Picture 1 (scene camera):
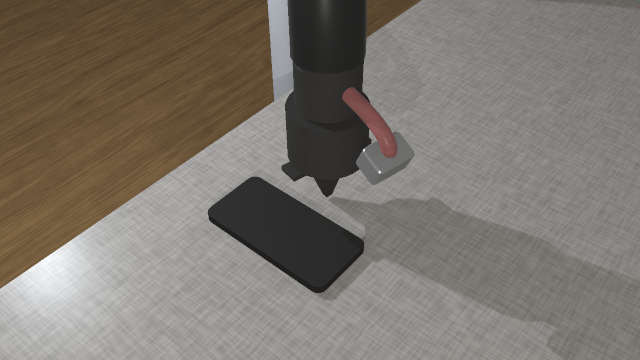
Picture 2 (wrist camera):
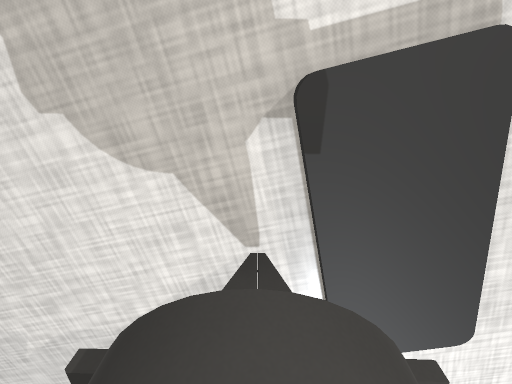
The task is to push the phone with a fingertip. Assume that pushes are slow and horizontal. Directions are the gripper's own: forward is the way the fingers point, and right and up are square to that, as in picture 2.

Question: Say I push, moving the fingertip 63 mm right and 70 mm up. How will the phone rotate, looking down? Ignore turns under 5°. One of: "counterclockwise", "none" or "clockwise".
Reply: clockwise
